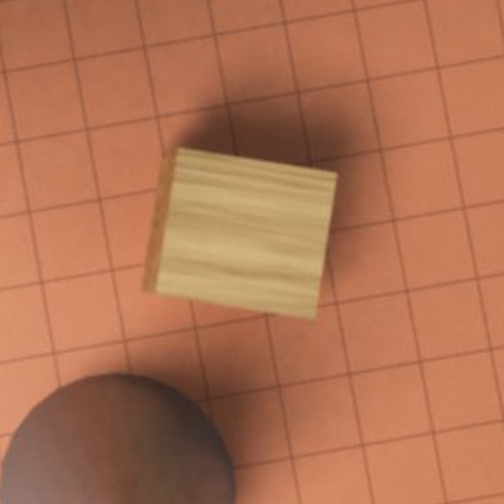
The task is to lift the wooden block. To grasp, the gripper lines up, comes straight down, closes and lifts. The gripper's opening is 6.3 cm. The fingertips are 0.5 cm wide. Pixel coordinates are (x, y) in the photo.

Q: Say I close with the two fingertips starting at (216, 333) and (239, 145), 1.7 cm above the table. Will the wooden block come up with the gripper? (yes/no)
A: yes
